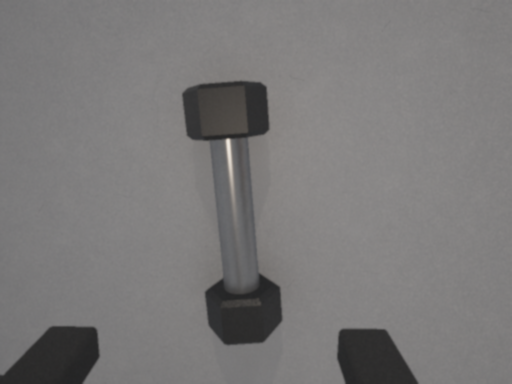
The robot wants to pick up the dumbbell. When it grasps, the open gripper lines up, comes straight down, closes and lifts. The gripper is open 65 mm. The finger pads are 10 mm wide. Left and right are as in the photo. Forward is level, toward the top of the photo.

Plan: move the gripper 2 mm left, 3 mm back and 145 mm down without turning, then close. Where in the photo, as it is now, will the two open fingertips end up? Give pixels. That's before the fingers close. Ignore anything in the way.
(188, 212) and (286, 213)

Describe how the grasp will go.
It's held firmly, and lifts cleanly.

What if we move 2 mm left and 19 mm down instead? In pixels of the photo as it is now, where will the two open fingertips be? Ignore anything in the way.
(117, 307) and (319, 309)
